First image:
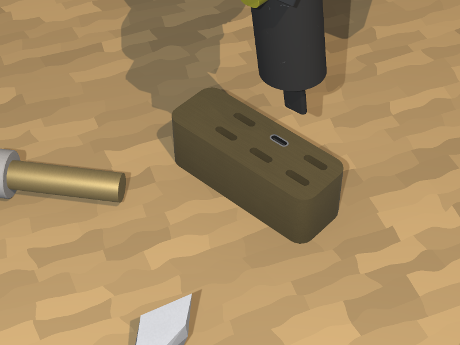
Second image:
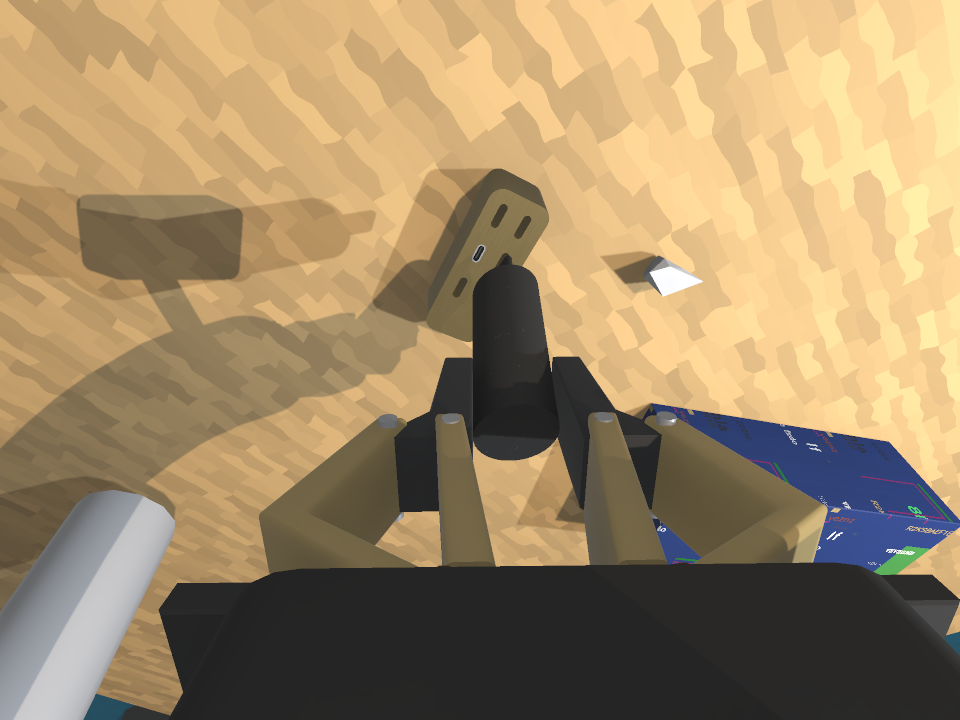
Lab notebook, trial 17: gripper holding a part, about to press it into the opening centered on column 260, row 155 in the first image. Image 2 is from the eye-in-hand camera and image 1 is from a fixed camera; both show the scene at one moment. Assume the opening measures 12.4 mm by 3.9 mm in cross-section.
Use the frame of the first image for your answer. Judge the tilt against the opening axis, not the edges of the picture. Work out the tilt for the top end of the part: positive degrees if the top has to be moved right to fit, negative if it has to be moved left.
+7°
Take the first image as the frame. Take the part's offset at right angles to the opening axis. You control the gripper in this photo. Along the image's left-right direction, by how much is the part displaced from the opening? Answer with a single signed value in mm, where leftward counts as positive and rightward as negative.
-14.4 mm
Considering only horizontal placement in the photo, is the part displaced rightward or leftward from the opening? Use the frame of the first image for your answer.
It's displaced rightward.
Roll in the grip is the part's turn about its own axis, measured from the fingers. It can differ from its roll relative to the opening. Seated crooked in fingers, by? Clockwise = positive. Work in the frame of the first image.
+29°
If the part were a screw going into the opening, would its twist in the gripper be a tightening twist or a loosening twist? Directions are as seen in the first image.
It would be a tightening twist of 29 degrees.
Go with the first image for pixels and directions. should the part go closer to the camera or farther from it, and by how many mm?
farther from the camera, 1.2 mm
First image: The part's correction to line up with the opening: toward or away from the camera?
Away
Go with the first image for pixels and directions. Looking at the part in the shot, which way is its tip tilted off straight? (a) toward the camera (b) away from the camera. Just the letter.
a
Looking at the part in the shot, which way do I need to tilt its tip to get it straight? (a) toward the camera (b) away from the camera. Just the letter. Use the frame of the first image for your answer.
b
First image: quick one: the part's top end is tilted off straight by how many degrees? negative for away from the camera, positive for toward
-3°
